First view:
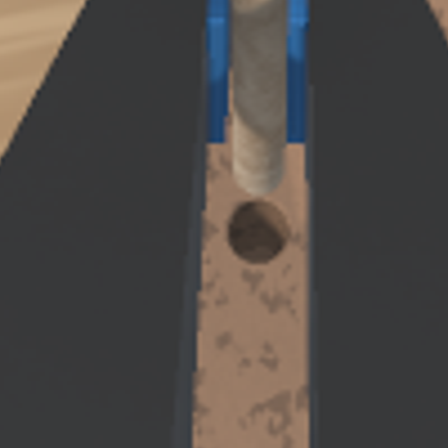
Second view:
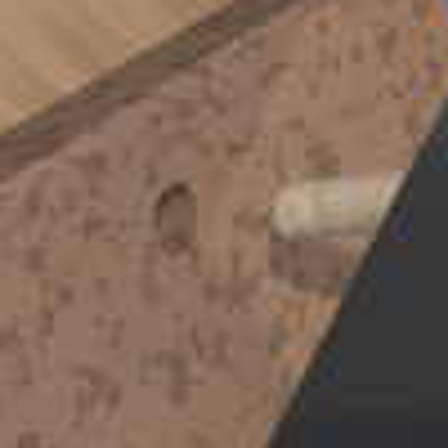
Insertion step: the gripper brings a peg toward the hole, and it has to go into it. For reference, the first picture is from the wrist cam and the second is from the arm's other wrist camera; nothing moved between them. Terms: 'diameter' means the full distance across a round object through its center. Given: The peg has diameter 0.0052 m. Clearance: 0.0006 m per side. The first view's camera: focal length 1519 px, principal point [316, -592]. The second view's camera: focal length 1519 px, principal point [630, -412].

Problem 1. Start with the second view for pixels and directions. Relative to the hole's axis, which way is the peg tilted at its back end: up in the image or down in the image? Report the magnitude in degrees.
0 degrees
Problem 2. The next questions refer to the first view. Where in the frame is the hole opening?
[258, 229]
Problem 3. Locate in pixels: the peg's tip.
[259, 168]
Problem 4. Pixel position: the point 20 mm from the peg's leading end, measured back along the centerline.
[259, 69]
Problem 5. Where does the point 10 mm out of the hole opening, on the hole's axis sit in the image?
[258, 187]
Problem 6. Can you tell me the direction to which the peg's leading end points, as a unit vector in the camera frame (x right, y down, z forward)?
[-0.02, 0.77, 0.63]
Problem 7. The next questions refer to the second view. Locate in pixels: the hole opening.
[179, 219]
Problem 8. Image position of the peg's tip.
[293, 210]
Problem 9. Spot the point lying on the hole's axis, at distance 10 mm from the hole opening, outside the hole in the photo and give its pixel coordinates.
[255, 211]
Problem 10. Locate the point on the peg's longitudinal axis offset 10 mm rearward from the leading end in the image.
[376, 202]
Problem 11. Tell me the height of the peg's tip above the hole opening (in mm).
14.7
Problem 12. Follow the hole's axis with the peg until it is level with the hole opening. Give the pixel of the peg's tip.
[178, 221]
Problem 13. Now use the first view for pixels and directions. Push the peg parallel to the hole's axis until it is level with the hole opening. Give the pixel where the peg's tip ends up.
[259, 231]
